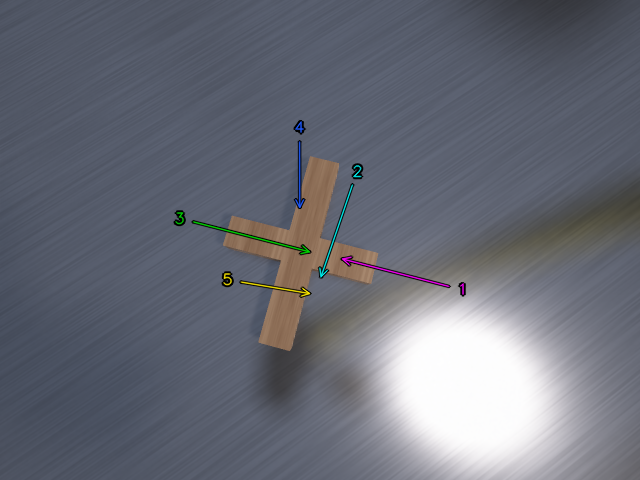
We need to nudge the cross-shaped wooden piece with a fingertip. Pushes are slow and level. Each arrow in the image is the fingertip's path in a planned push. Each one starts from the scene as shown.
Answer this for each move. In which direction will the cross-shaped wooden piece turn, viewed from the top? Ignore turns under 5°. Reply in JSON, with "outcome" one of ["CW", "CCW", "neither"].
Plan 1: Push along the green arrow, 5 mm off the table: {"outcome": "neither"}
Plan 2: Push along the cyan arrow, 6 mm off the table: {"outcome": "CW"}
